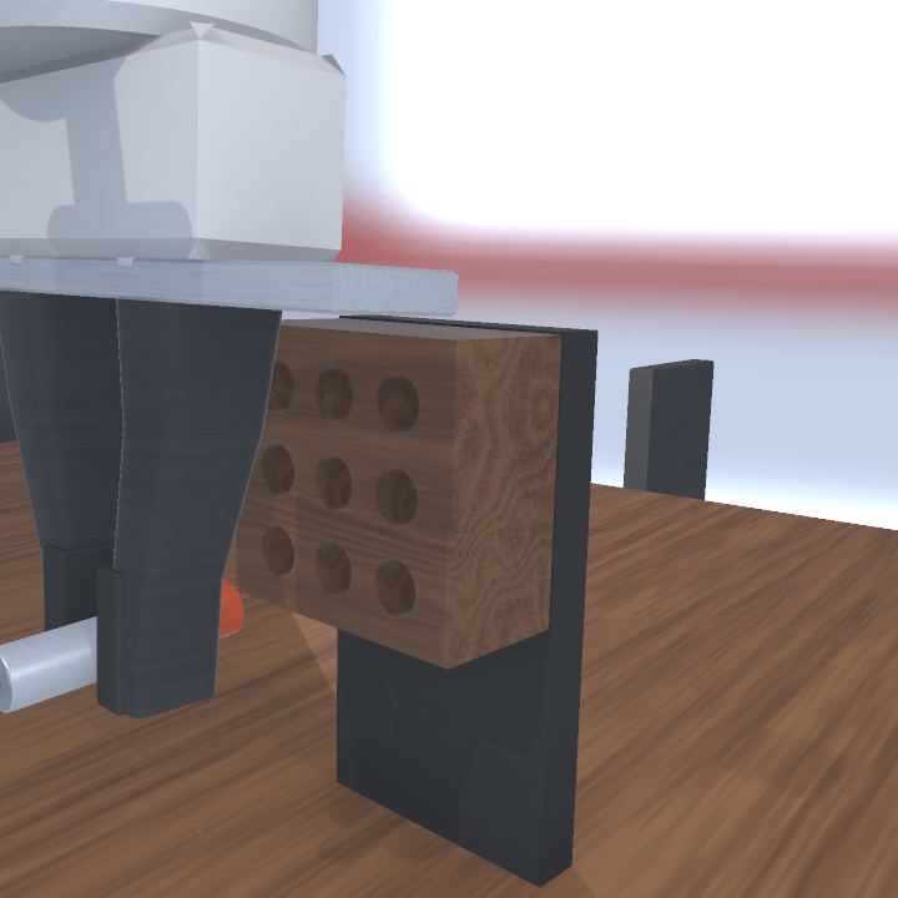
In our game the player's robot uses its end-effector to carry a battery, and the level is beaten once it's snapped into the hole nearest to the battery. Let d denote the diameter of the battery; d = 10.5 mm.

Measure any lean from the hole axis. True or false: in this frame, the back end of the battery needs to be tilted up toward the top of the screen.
True
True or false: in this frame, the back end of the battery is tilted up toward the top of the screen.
False
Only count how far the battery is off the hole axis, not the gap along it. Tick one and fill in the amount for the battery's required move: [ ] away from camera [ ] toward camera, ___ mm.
Toward camera, 6 mm
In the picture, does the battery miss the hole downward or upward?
It misses downward in the picture.
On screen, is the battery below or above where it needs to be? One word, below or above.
below
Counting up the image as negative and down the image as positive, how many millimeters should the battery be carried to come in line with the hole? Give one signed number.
-2 mm
